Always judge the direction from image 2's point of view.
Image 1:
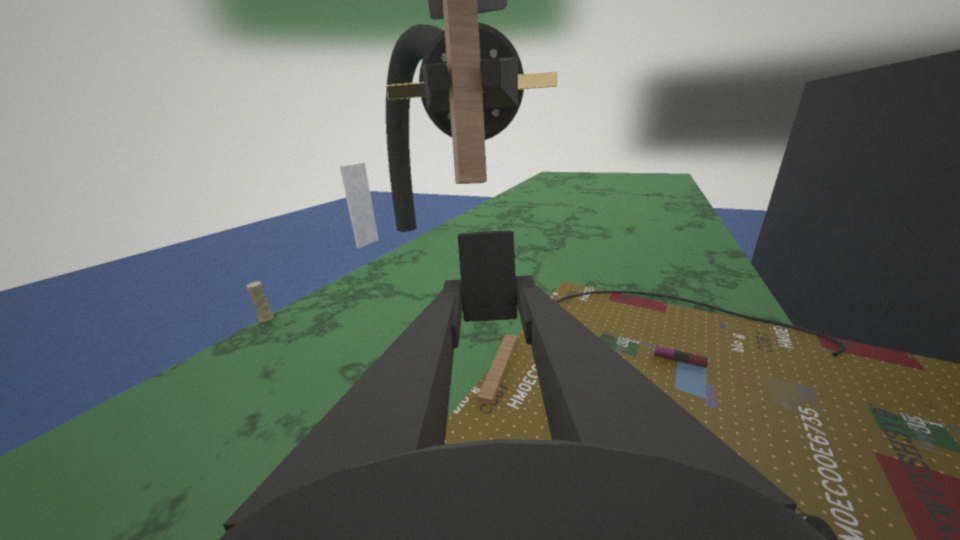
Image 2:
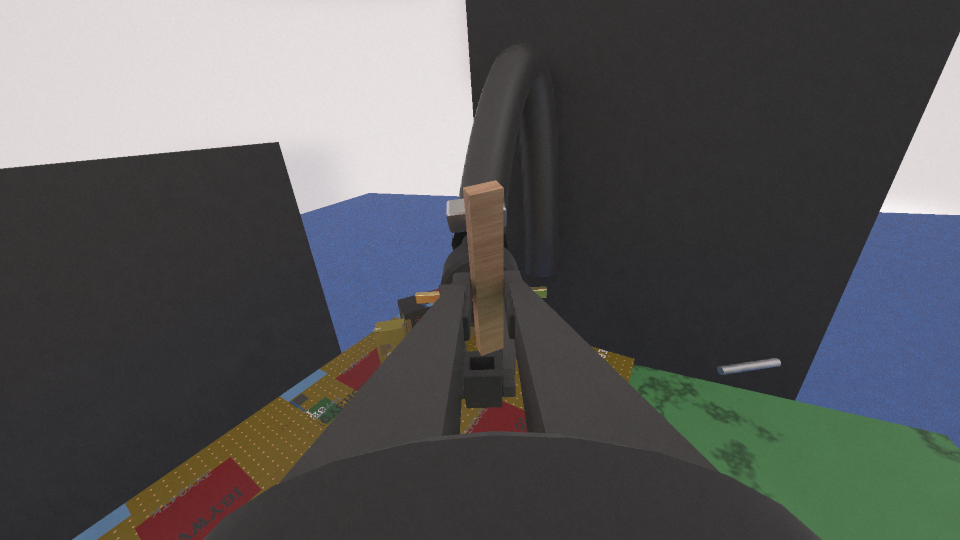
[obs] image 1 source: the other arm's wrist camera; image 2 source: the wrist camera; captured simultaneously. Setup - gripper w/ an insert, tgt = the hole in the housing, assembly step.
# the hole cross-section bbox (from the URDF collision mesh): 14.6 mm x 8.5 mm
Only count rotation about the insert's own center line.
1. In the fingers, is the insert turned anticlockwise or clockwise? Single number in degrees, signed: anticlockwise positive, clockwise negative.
+21

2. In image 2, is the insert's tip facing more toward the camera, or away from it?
away
